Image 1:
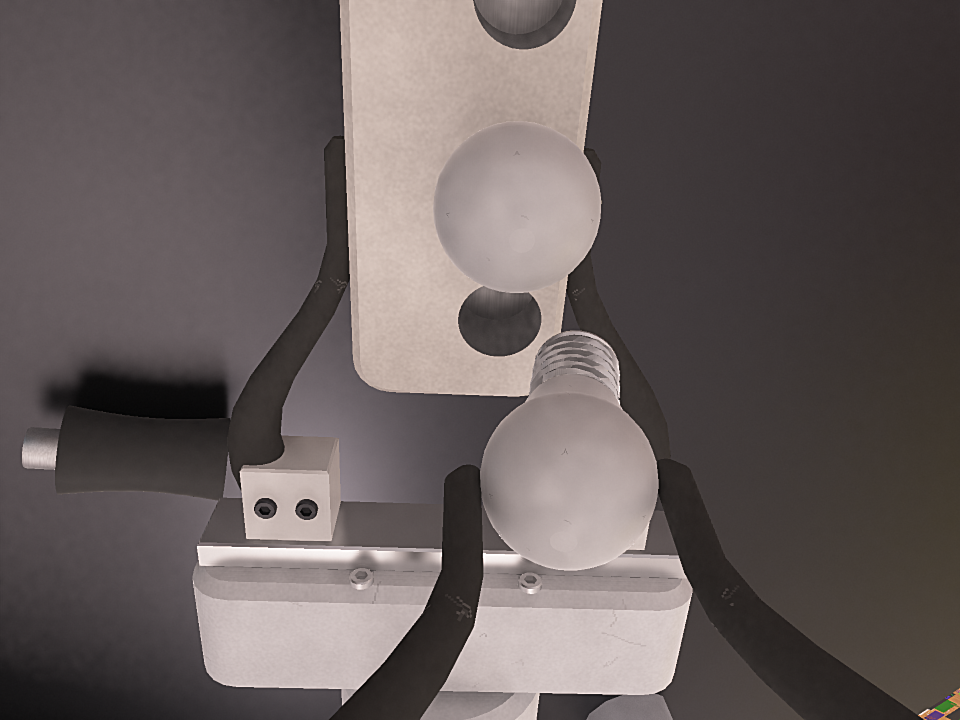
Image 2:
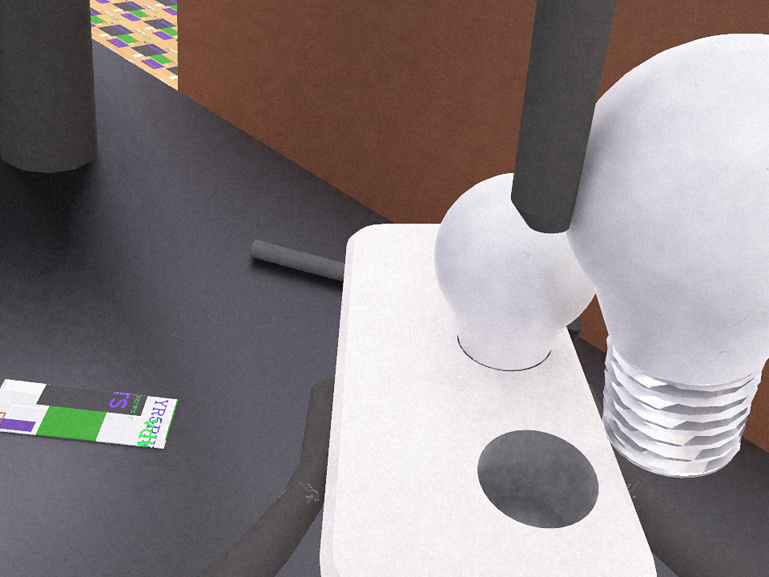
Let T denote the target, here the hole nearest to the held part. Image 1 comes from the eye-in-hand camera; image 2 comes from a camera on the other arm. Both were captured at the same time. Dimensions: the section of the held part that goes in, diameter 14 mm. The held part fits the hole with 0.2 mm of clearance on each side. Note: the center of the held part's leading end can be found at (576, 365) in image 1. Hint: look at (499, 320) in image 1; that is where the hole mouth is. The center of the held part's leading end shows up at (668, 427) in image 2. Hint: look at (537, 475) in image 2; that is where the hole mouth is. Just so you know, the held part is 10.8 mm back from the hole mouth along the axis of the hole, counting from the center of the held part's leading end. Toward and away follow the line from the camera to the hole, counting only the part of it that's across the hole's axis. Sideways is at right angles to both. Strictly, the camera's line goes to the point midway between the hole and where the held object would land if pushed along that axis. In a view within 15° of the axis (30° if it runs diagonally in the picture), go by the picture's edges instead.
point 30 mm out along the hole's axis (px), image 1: (508, 421)
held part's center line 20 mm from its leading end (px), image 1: (570, 438)
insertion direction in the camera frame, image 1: [-0.02, -0.53, 0.85]
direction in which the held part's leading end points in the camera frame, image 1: [0.14, -0.53, 0.84]
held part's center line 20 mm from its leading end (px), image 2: (695, 280)
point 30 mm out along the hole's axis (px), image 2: (585, 270)
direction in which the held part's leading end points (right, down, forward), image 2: [0.16, 0.78, 0.60]
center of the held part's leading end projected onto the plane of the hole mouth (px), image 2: (643, 489)
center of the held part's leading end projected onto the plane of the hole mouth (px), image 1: (568, 333)
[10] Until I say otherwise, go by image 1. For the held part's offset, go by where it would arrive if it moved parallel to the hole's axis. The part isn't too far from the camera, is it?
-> Yes, it is.
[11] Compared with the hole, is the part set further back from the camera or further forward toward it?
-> Further back
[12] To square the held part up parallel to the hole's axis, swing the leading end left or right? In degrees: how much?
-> 9° left
